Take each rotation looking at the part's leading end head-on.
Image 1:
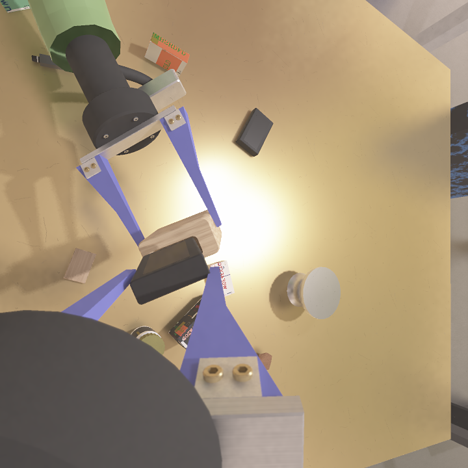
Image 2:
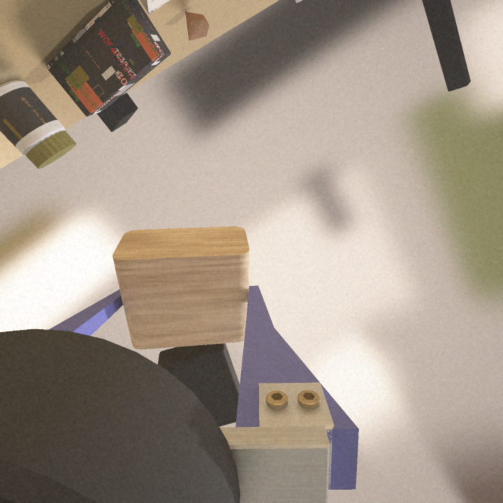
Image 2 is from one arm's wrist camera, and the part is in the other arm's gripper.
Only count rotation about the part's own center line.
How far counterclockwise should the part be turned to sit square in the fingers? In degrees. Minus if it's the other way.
+18
